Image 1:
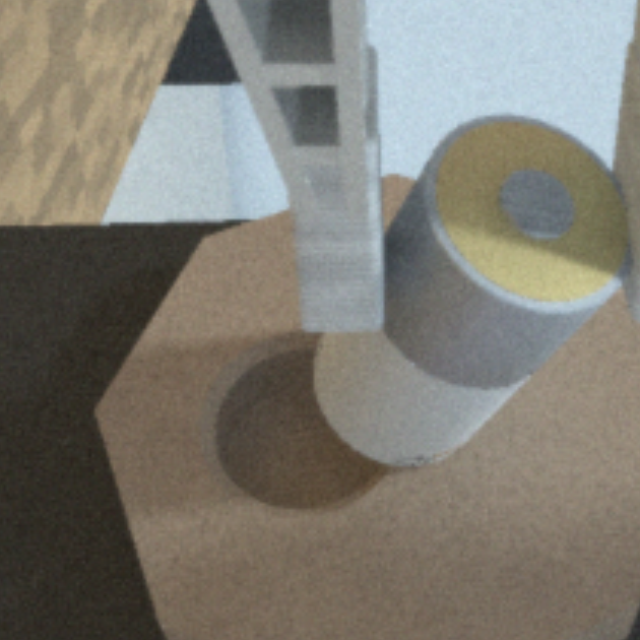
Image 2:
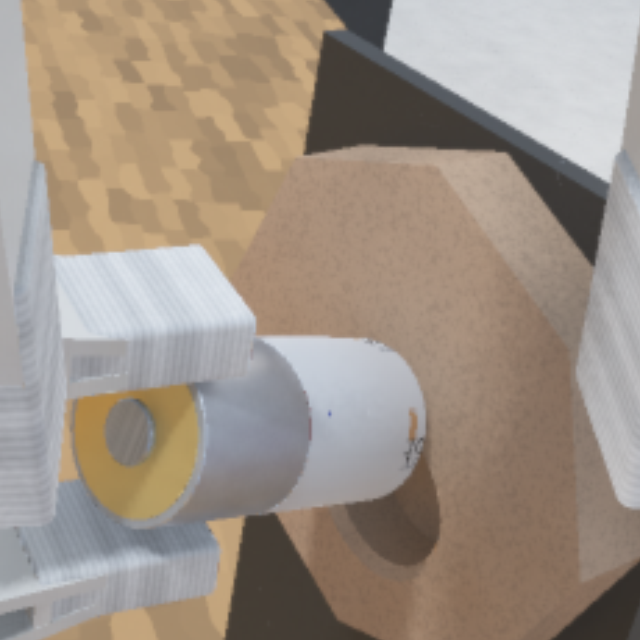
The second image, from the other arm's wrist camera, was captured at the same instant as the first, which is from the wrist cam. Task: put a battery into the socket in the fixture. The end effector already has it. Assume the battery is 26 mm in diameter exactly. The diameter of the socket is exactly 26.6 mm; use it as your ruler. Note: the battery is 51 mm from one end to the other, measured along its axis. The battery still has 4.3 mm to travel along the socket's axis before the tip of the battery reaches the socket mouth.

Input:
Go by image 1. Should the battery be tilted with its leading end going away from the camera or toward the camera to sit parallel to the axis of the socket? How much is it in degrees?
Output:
toward, 9°
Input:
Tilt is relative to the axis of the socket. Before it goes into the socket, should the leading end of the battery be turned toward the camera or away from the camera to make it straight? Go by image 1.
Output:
toward
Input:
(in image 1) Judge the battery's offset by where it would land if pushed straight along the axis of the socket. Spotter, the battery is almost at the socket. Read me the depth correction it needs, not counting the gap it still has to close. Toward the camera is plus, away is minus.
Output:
+1.9 mm
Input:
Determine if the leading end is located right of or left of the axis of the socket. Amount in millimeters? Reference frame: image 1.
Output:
right, 14.3 mm
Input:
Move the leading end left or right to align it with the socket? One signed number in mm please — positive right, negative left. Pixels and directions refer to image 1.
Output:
-14.3
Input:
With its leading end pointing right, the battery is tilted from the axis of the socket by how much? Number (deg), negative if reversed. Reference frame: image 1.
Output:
-18
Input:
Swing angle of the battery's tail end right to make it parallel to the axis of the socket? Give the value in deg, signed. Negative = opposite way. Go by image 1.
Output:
-18
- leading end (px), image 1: [399, 380]
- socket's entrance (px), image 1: [304, 418]
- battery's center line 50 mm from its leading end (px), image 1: [534, 207]
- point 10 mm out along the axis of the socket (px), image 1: [298, 383]
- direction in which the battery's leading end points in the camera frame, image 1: [-0.34, 0.53, 0.78]
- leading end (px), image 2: [359, 418]
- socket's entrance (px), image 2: [377, 492]
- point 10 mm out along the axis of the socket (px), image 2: [329, 508]
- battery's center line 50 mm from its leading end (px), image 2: [133, 432]
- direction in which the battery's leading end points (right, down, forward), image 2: [0.65, 0.01, 0.76]
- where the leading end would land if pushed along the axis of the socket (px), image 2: [380, 412]
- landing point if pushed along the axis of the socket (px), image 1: [399, 395]
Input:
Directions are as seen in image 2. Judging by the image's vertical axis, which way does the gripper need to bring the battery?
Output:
Down
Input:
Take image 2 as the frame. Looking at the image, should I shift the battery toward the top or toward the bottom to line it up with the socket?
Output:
Shift it toward the bottom of the image.
